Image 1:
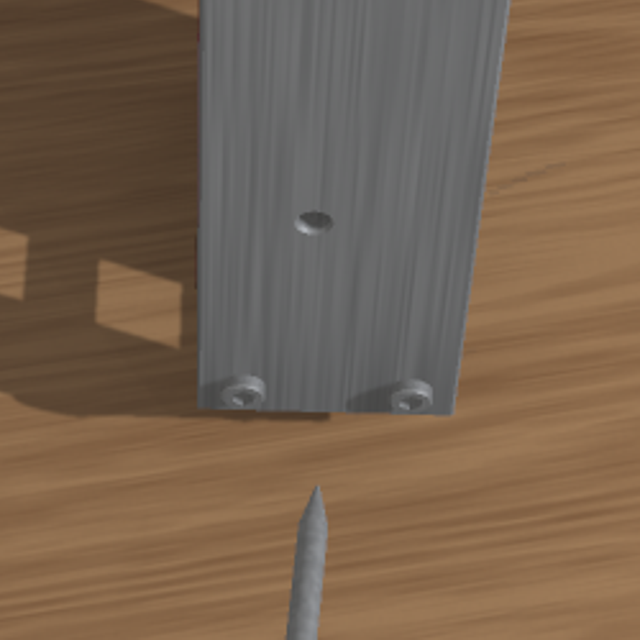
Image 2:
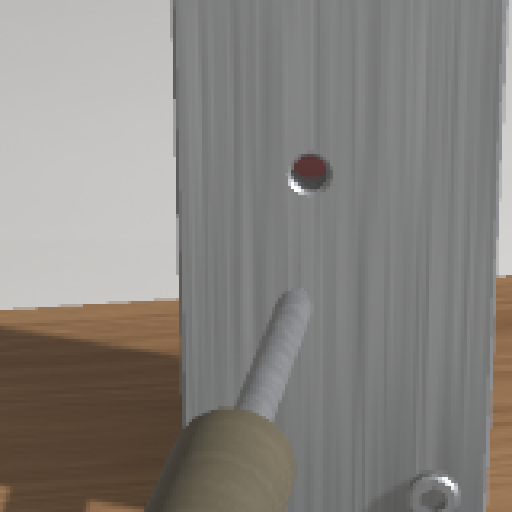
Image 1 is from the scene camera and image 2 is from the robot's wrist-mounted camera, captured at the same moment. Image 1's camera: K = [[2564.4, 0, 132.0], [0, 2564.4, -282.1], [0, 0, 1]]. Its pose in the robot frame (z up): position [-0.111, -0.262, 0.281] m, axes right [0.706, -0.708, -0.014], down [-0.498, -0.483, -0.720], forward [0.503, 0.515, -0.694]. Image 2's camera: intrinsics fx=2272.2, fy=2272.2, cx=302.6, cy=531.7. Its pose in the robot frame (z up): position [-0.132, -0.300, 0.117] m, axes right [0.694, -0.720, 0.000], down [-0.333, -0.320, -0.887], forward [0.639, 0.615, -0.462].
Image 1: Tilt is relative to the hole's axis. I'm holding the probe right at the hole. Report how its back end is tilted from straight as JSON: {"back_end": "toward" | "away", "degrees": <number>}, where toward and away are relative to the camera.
{"back_end": "toward", "degrees": 2}

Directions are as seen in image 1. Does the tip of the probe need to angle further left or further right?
Further left

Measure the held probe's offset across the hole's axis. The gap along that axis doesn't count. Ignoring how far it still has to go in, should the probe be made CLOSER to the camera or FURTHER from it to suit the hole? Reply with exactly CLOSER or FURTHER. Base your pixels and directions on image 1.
FURTHER

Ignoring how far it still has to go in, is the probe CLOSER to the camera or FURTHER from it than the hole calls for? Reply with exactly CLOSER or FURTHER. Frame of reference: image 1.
CLOSER
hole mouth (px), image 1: (314, 223)
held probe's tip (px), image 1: (317, 486)
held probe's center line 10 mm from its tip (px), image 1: (307, 578)
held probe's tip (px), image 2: (301, 289)
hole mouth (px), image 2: (309, 174)
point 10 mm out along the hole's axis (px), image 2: (307, 210)
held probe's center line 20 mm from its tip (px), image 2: (265, 381)
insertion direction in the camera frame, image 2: [0.02, -0.46, 0.89]
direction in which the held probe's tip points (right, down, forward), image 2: [0.13, -0.43, 0.89]
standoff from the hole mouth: 32.0 mm
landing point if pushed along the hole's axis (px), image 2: (309, 163)
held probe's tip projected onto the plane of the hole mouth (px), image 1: (314, 217)

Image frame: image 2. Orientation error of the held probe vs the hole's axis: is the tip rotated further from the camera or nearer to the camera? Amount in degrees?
further, 1°

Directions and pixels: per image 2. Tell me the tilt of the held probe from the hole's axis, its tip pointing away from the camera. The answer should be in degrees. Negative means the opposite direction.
1

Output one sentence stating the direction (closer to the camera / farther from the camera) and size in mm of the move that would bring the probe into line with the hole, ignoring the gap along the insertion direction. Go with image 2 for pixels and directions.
Move it 1.0 mm farther from the camera.

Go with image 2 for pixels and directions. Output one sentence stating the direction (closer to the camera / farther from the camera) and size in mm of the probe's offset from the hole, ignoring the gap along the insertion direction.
The probe is 1.0 mm closer to the camera.
